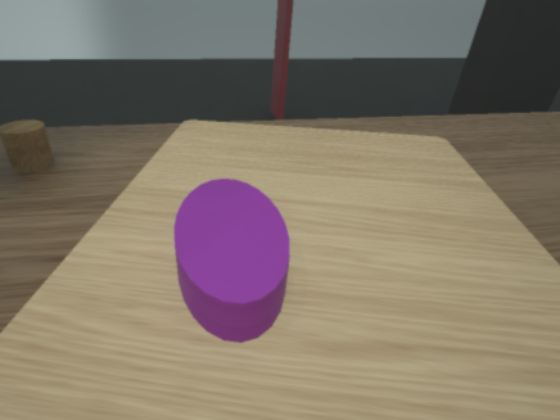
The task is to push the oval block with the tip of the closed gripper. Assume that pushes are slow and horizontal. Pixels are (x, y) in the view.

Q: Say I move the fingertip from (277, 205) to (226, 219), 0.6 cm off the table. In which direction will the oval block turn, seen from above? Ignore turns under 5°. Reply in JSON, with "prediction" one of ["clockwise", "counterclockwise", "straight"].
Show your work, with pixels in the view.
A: In the view, it goes mostly left.
The center of mass is at (230, 244). Projected to the push's height, it's at (230, 253).
The push's line passes above the center of mass.
Pushing left, above the center of mass, turns it counterclockwise.
Answer: {"prediction": "counterclockwise"}
